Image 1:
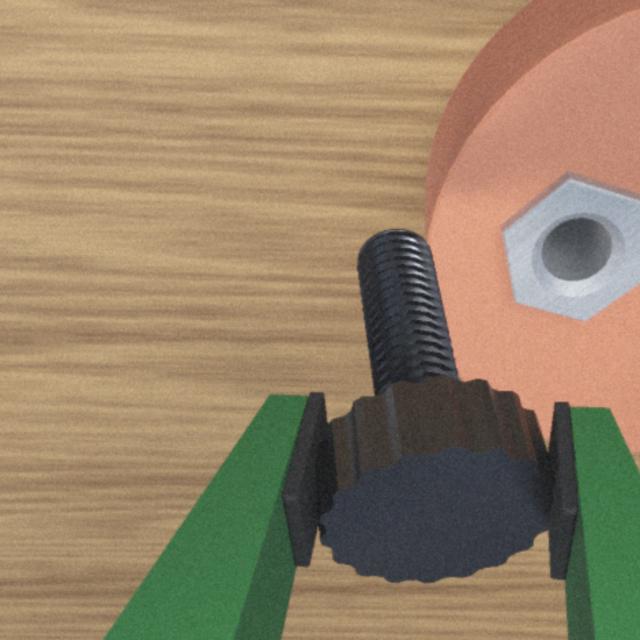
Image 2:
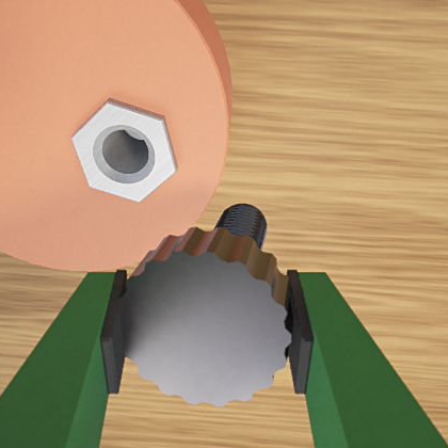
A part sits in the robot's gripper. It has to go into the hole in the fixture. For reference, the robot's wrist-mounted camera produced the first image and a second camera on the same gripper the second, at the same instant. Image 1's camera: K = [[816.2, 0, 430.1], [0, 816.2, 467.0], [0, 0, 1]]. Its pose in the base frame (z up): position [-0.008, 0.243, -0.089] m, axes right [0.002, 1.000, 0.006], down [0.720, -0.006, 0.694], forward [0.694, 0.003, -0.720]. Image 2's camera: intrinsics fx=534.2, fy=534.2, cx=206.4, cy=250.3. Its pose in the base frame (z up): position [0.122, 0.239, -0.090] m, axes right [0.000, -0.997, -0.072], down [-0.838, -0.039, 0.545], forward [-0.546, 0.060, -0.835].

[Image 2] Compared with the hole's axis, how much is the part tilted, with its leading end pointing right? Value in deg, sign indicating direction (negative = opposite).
10
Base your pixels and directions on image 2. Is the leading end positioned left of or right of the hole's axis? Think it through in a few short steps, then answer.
Leading end at [243, 225], hole at [124, 155]
Gap along the axis ≈ 17.6 mm
Pushed straight in, it lands at [244, 192]
Its miss has a component of 125.8 px right
Scale that way ≈ 3.77 px/mm
Offset = 125.8 / 3.77 = 33.4 mm
Answer: Right
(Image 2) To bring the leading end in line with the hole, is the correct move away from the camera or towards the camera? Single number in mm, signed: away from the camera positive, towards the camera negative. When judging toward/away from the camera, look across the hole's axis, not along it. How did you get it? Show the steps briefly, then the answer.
Image 2: leading end at [243, 225], hole at [124, 155]
Image 1: leading end at [394, 258], hole at [578, 256]
Let g be the gap along the axis, d the offset away from image 2's camera, and s the offset to the right in image 2
s ≈ 33.3 mm
In image 2 it looks 1.4 mm out along the axis: 0.44 g + 0.87 d - 0.23 s = 1.4
In image 1 it looks -8.1 mm out along the axis: 0.52 g - 0.71 d - 0.48 s = -8.1
Solving: g = 17.4 mm, d = 1.6 mm
Answer: -1.6
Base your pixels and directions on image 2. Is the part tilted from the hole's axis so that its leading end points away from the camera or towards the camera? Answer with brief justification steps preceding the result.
If it were straight, the part would be seen about 30° from end-on
It's seen about 22° from end-on
Its rear end leans 30 - 22 = 8° towards the camera, so its leading end points away from the camera
Answer: Away
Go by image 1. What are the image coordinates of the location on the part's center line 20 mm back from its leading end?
[410, 350]
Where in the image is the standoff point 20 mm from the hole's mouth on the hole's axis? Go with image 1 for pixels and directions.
[595, 319]
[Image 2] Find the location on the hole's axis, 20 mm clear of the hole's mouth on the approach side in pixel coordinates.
[106, 189]
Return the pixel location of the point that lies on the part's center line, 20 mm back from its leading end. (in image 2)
[229, 259]
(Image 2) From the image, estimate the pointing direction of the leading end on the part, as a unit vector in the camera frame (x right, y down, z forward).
[0.20, -0.39, 0.90]
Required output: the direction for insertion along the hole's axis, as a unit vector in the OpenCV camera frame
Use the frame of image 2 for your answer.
[0.07, -0.54, 0.84]
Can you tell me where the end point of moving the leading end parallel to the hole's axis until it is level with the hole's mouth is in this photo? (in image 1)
[397, 205]
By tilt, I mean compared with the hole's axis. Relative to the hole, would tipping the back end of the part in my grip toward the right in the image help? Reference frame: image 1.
No
